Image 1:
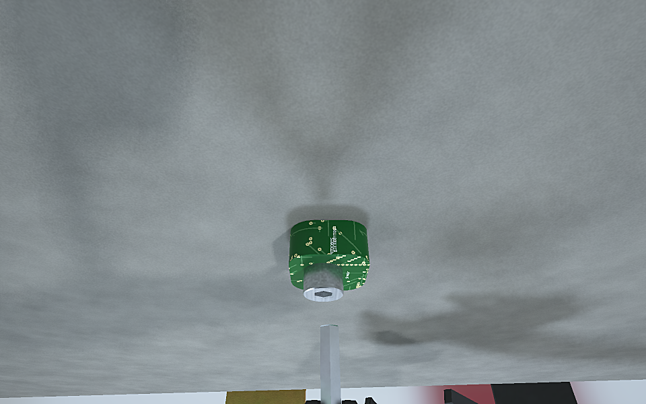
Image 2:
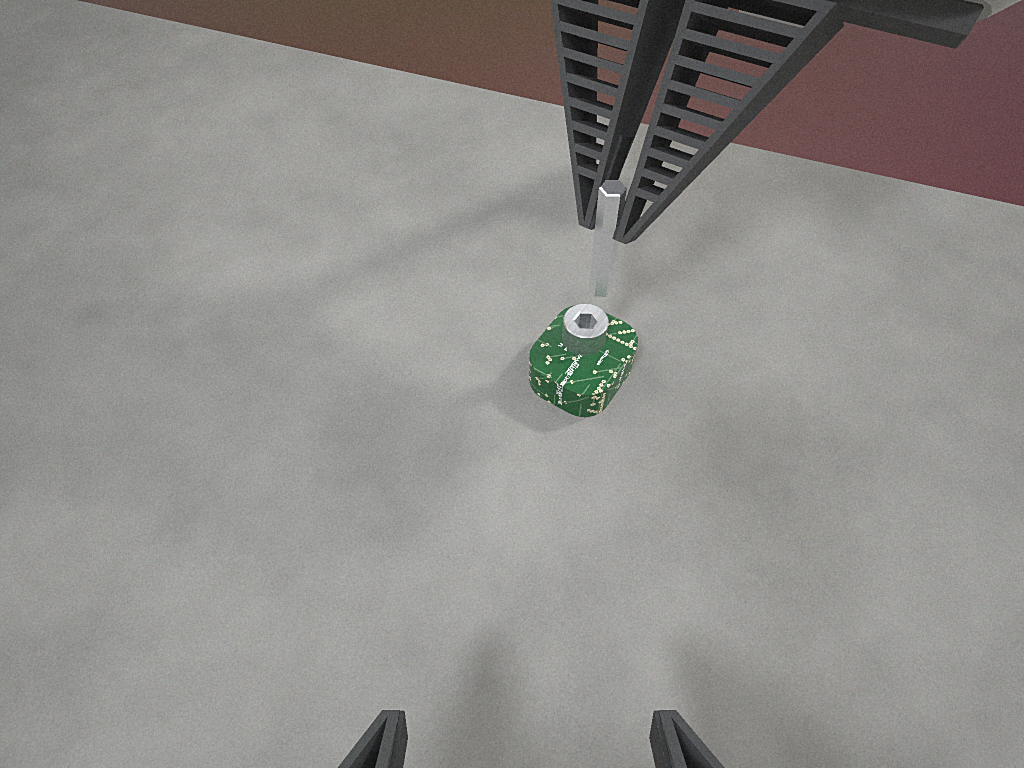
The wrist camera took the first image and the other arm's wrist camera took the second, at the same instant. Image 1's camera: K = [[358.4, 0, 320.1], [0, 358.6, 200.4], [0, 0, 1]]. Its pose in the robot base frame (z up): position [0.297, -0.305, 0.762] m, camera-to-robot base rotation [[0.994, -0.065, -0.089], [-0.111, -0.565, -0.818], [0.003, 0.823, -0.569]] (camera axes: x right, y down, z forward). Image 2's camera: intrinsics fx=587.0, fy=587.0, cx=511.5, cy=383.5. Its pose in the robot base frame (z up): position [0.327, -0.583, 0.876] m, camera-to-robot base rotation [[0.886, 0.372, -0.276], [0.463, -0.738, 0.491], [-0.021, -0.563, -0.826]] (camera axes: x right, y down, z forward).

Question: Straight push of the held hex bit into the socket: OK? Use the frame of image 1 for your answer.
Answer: No. Swing the held hex bit's back end 2.4° closer to the camera, pivoting on its leading end. Move the held hex bit 2.1 mm left and 3.8 mm farther from the camera. Then guide it straight in.
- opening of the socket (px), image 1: [323, 295]
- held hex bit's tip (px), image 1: [329, 326]
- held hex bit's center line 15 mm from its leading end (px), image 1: [330, 369]
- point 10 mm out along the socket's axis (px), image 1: [323, 319]
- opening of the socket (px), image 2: [585, 319]
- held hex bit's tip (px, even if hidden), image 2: [599, 290]
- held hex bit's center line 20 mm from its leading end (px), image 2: [605, 248]
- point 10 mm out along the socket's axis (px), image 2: [588, 301]
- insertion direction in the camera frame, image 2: [0.02, 0.56, 0.83]
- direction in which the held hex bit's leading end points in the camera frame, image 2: [0.04, 0.53, 0.85]
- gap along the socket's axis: 13.6 mm
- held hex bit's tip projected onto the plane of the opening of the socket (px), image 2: [596, 315]
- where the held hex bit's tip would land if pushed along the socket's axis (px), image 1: [328, 291]
